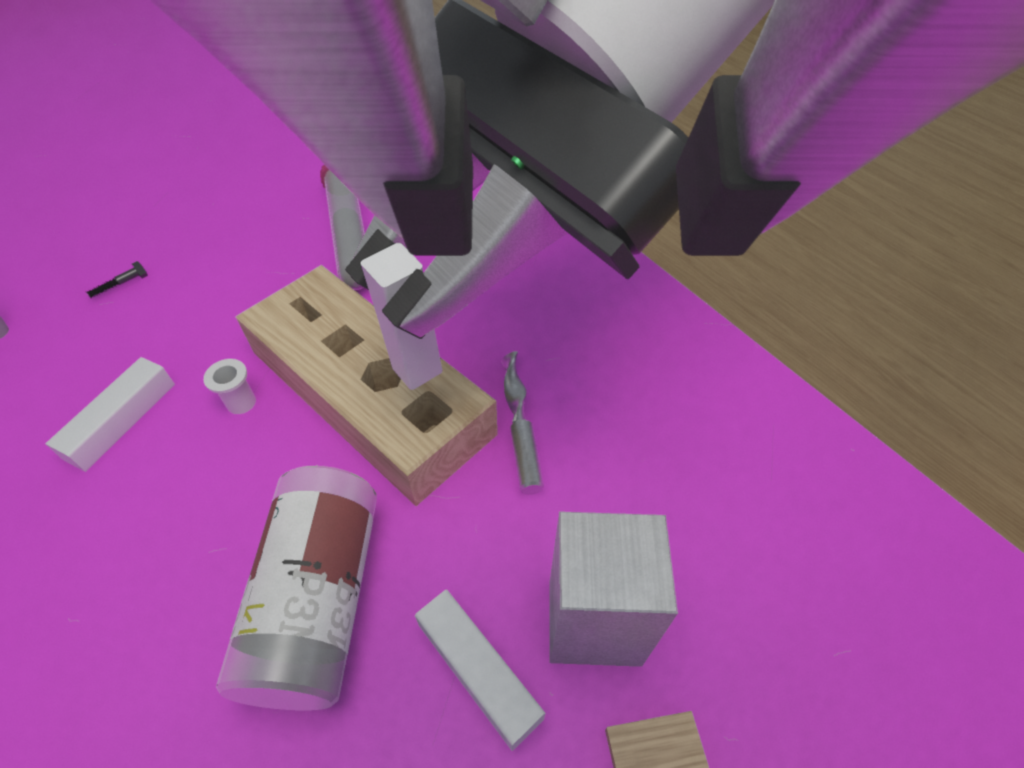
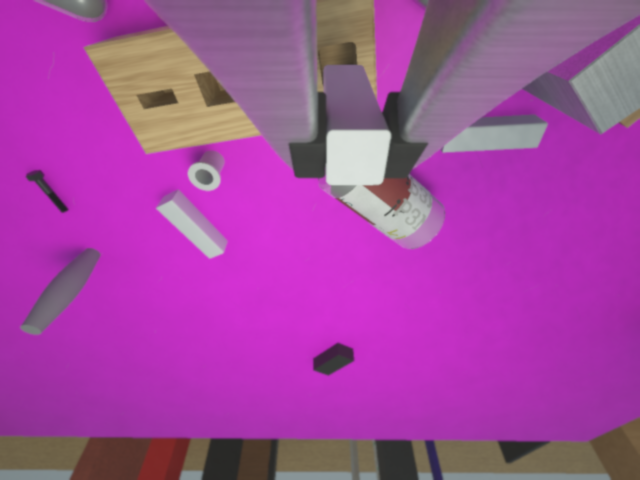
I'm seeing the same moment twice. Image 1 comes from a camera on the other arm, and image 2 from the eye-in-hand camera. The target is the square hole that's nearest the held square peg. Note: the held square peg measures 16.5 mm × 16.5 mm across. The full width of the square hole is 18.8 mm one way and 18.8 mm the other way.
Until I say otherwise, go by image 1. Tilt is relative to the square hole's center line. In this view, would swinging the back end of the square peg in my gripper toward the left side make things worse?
Yes
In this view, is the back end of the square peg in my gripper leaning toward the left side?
Yes
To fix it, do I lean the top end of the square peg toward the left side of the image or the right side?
Right side
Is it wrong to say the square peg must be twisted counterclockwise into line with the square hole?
No
